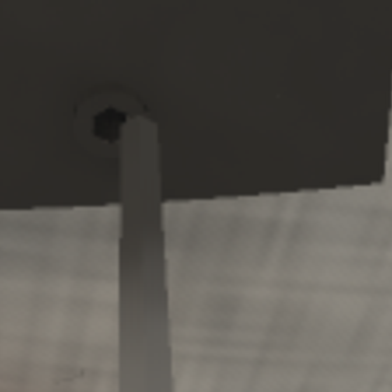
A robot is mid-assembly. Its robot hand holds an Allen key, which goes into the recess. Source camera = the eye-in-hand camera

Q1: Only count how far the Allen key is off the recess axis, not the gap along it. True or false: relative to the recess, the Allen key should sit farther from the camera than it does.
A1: True

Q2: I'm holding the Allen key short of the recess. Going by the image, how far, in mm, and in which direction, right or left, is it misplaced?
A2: 4.4 mm, right

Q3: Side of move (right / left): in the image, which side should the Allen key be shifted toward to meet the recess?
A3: Left

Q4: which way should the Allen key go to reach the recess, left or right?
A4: left

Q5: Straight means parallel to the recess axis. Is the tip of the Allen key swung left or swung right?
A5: It's swung right.
